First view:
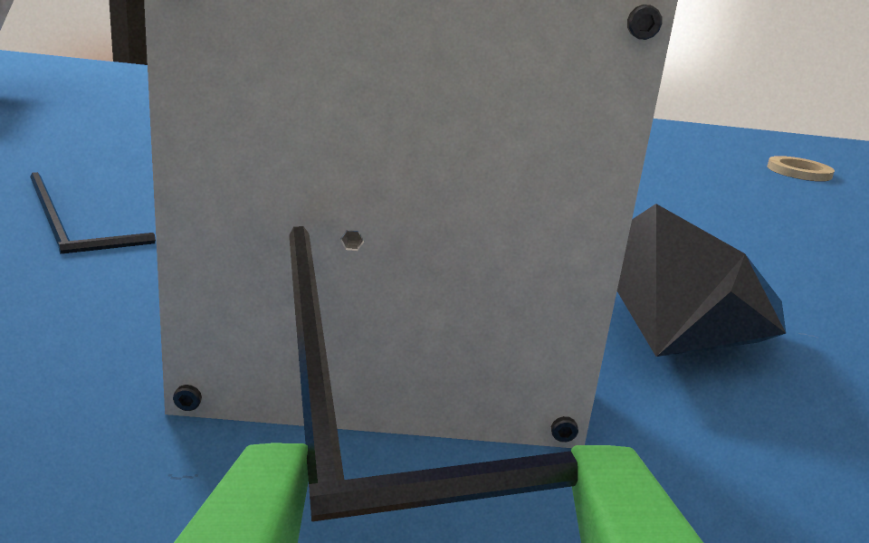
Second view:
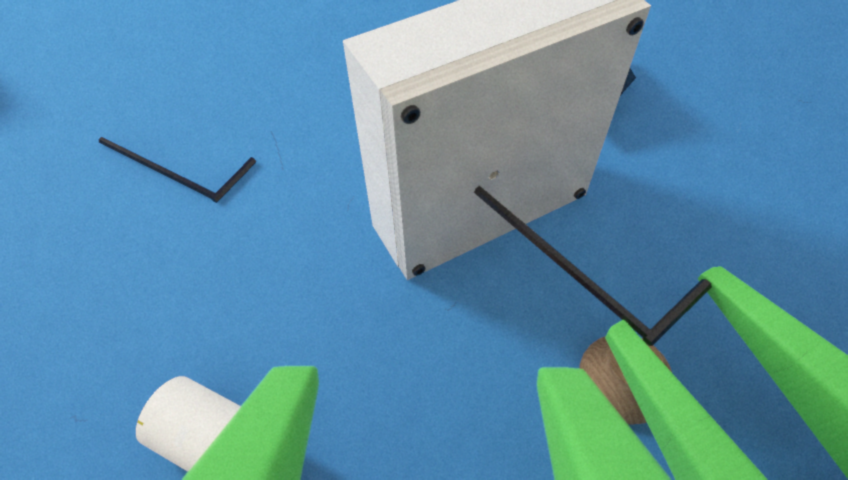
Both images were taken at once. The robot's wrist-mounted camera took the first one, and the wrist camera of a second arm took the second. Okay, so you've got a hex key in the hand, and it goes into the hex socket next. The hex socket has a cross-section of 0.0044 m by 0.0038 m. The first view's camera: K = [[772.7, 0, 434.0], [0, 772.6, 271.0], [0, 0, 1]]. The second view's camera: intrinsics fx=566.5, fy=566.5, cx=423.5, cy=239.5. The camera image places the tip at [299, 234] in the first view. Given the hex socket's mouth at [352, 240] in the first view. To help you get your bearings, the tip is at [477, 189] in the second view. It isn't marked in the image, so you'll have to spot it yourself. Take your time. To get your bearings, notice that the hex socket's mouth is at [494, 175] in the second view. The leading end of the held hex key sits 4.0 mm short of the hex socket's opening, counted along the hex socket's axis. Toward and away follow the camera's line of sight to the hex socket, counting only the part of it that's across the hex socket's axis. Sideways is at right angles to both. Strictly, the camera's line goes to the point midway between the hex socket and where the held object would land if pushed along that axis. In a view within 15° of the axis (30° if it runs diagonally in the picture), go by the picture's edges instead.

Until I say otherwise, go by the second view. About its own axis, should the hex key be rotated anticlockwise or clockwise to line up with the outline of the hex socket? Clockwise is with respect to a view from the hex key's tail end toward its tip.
Clockwise
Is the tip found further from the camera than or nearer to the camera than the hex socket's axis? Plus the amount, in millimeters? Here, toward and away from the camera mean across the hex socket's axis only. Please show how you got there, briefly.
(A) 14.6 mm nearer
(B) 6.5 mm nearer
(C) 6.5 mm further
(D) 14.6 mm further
The second view: tip at [477, 189], hex socket at [494, 175]
The first view: tip at [299, 234], hex socket at [352, 240]
Let g be the gap along the axis, d the offset away from the second view's camera, and s the offset to the right in the second view
s ≈ -8.3 mm
In the second view it looks 0.0 mm out along the axis: 0.86 g + 0.52 d + 0.01 s = 0.0
In the first view it looks -10.5 mm across the axis (right is positive): 0.62 d + 0.78 s = -10.5
Solving: g = 4.0 mm, d = -6.5 mm
Final answer: B
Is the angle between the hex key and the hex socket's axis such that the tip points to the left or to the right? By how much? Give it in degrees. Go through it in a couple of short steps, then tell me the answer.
Tip at [477, 189]
50 mm back along its center line: [578, 275]
If it were straight, that would be at [556, 291]
The difference has a component of 27.3 px to the right
At about 3.03 px/mm, that's 27.3 / 3.03 = 9.0 mm
Its tail end leans asin(9.0 / 50) = 10° that way, so its tip points to the left
Final answer: 10° left
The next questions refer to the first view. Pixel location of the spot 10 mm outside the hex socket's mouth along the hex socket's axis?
[346, 259]
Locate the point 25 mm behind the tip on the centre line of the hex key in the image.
[304, 286]
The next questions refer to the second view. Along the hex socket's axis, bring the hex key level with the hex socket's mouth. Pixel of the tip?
[471, 182]
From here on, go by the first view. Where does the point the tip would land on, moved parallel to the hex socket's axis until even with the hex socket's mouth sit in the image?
[302, 227]
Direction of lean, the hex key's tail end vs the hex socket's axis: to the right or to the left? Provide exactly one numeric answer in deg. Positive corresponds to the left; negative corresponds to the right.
-11
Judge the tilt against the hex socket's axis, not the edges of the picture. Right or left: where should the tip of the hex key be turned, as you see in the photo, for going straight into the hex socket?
right
